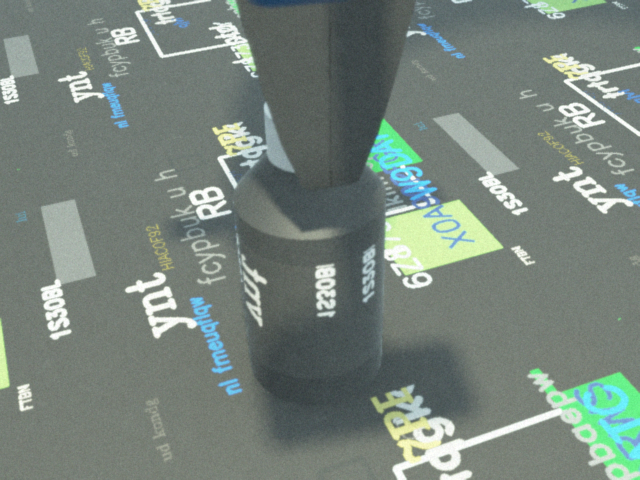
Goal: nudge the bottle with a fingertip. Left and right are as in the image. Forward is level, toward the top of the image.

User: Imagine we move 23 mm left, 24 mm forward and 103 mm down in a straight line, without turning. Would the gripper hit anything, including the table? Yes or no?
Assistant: Yes
